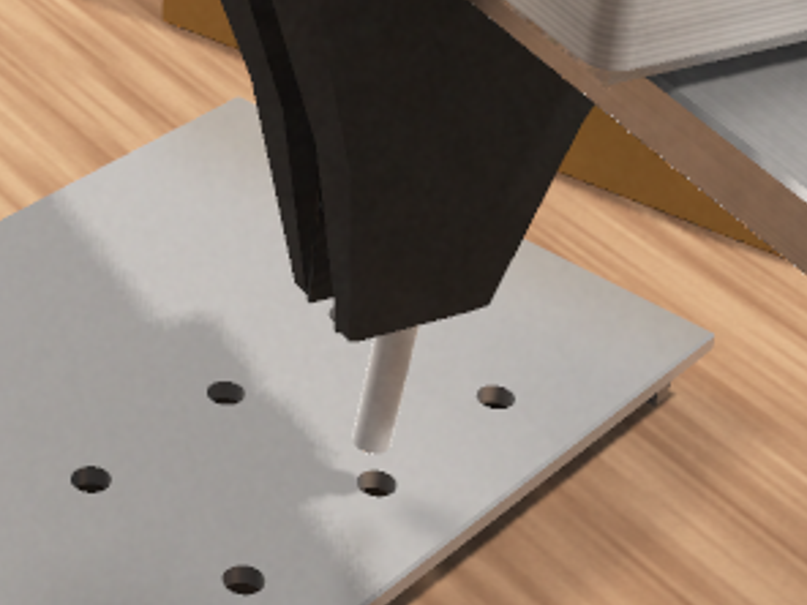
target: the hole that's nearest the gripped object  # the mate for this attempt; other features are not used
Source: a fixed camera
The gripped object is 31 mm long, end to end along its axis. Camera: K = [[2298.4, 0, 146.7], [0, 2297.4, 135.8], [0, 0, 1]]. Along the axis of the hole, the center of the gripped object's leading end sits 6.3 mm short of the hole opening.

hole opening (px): (376, 483)
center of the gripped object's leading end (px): (370, 444)
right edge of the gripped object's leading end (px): (384, 447)
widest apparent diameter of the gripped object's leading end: 28 px
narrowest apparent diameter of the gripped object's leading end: 19 px
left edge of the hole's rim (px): (356, 480)
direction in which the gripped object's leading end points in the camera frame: [-0.11, 0.81, 0.58]
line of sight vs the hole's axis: 51 degrees
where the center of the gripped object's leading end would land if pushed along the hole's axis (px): (365, 489)
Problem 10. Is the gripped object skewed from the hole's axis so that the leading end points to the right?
no
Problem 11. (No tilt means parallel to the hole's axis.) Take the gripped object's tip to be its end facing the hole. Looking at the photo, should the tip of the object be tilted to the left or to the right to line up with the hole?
To the right.
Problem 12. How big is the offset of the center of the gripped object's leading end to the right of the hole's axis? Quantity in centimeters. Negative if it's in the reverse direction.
-0.1
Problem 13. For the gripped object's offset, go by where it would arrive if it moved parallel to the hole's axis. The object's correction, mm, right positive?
1 mm
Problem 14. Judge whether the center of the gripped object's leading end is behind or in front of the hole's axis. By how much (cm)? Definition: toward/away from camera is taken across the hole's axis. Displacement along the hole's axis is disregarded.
in front, 0.1 cm
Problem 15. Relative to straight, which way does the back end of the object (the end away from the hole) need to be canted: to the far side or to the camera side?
Far side
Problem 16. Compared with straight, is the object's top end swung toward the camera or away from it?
The top end is swung toward the camera.
